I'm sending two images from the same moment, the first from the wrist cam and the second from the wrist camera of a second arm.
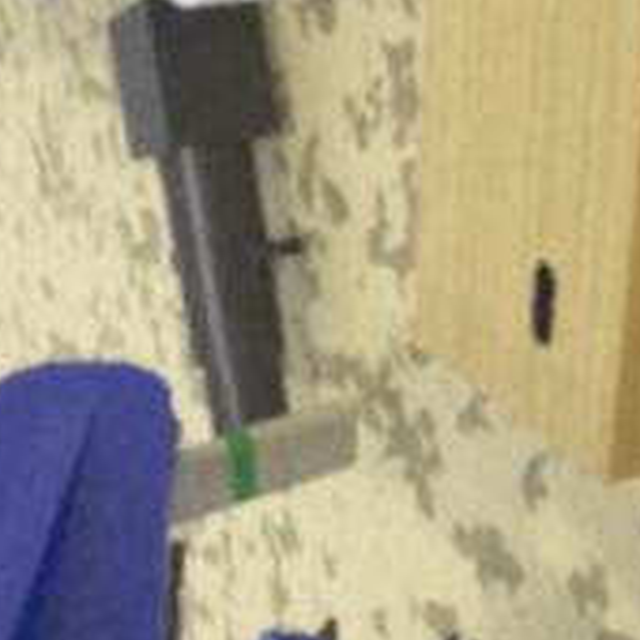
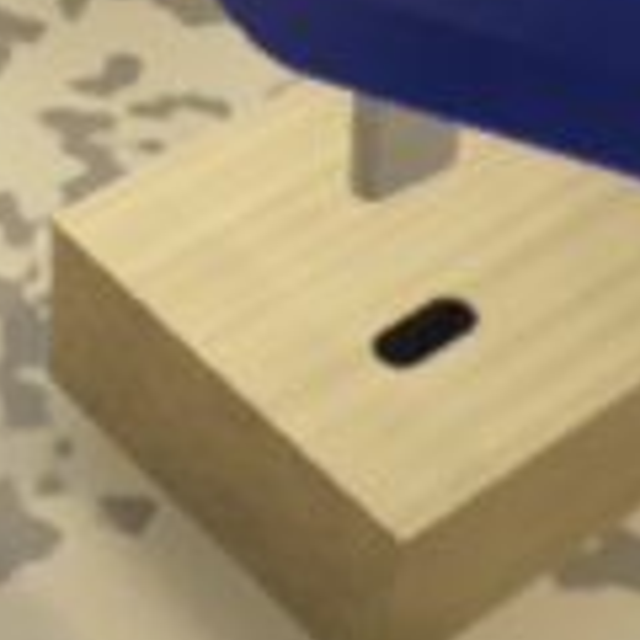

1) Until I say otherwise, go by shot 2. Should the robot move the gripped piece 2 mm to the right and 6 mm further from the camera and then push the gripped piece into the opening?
No. Swing the gripped piece's rear end 3° to the right and 5° further from the camera, pivoting on its tip. Twist it 9° anticlockwise, as seen from its rear end. Then make that move, and push it straight in.

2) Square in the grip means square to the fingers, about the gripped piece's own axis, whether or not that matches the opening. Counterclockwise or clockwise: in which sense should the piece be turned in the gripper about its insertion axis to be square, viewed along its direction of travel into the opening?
Counterclockwise

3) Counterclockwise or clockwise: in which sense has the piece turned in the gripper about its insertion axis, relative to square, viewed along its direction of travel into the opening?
Clockwise

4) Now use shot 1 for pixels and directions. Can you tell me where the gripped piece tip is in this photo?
(351, 432)

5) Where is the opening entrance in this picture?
(543, 304)

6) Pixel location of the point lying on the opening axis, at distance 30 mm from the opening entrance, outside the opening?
(177, 376)

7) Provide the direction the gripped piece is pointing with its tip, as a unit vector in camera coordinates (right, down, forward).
[0.89, -0.28, 0.35]

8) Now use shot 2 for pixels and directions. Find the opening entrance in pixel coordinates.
(424, 332)

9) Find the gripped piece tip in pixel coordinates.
(403, 171)

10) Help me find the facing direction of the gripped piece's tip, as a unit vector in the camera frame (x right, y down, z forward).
[0.07, 0.62, 0.78]

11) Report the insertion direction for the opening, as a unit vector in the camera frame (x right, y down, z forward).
[-0.01, 0.67, 0.74]

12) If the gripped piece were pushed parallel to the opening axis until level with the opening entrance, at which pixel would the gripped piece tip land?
(365, 405)

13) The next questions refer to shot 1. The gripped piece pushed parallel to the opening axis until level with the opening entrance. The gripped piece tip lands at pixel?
(551, 387)

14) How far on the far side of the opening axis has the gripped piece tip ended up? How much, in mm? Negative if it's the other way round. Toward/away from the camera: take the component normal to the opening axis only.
1
